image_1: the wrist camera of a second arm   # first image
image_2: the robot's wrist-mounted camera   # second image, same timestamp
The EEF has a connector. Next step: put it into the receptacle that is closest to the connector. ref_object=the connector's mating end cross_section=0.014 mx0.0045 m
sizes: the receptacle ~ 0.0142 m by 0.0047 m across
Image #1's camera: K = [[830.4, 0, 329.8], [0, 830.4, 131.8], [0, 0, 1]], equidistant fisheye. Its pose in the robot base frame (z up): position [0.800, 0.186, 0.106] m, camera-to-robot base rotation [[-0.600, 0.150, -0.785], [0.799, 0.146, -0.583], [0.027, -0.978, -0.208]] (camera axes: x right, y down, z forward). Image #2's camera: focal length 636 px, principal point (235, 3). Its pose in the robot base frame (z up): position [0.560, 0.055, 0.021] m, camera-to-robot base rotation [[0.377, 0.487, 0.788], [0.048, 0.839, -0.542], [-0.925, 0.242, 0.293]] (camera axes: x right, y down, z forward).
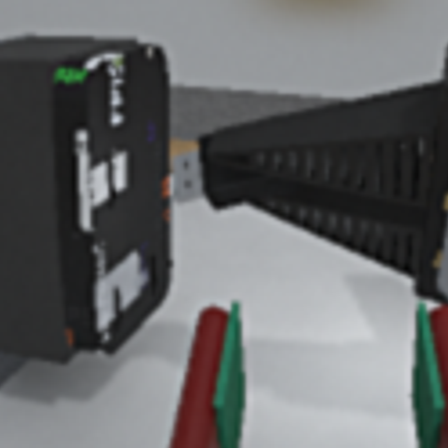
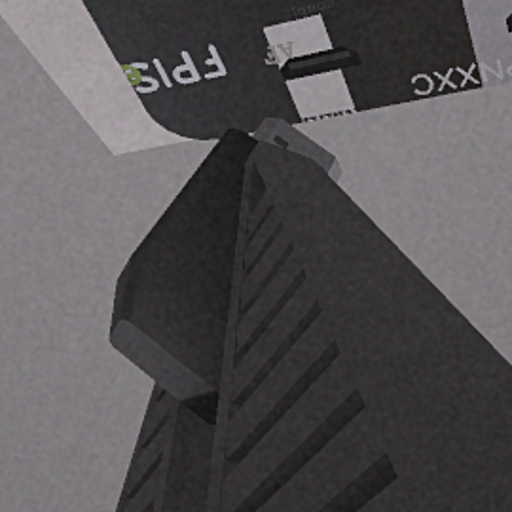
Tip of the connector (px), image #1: (175, 182)
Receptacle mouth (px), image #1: (111, 183)
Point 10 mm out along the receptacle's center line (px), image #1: (143, 186)
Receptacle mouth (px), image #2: (318, 63)
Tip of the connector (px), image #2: (302, 145)
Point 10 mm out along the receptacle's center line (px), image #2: (317, 100)
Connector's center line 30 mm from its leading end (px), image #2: (207, 306)
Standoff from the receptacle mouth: 20 mm
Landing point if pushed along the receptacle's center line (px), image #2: (307, 65)
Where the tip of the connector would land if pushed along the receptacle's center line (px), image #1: (110, 176)
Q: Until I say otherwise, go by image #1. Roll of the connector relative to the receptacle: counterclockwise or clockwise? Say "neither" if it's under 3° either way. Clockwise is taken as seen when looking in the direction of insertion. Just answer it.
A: Clockwise
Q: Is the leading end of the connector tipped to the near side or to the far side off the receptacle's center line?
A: Near side
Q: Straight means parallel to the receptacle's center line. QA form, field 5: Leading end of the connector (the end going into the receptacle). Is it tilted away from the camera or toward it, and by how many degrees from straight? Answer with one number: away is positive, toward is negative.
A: -4°
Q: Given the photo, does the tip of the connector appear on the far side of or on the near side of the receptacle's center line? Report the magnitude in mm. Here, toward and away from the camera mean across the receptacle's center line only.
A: Near side, 1 mm
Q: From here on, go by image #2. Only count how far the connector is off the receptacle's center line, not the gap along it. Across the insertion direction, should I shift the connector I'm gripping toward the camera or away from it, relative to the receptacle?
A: I should shift it toward the camera.
